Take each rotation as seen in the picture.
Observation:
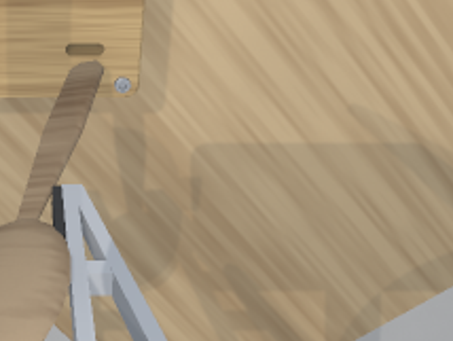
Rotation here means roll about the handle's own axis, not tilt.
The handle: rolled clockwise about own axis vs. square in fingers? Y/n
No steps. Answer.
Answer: no
